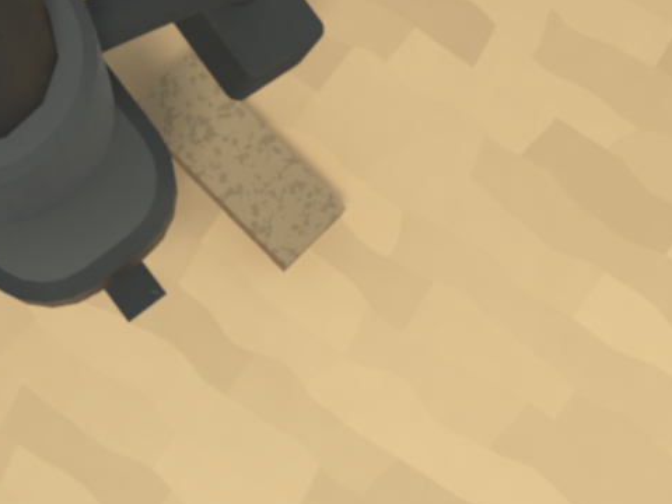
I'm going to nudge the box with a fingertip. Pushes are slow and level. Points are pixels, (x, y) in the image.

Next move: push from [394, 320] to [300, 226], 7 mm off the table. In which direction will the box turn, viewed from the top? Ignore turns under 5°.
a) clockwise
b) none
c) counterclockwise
b
